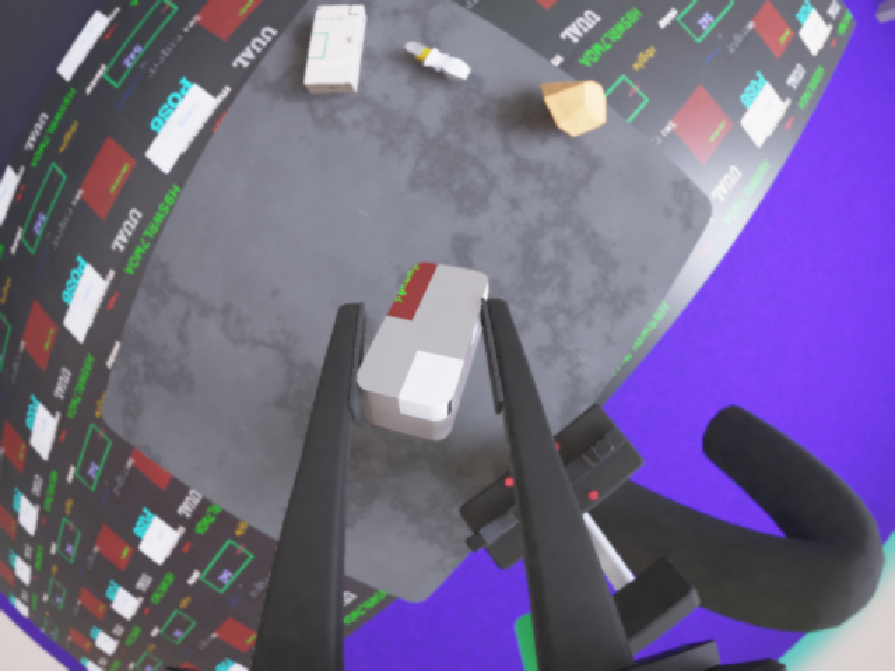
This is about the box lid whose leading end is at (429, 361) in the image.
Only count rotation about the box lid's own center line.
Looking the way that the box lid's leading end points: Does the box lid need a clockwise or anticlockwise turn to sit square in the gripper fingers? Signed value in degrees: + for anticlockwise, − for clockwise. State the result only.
+18.6
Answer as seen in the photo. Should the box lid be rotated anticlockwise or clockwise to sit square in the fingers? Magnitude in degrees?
18.6° anticlockwise
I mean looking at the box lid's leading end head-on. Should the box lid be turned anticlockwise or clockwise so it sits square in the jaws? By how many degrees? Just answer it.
18.6° clockwise
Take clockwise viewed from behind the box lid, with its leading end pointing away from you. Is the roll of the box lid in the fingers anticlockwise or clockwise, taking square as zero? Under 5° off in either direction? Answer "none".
clockwise
